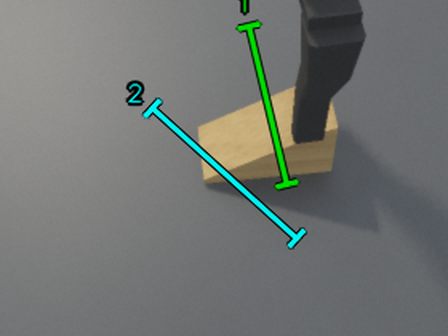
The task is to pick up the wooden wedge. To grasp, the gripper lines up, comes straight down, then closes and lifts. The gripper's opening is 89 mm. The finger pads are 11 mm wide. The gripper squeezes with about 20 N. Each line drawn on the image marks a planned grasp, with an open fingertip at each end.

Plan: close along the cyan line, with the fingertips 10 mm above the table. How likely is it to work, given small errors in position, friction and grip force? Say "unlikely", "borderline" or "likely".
unlikely
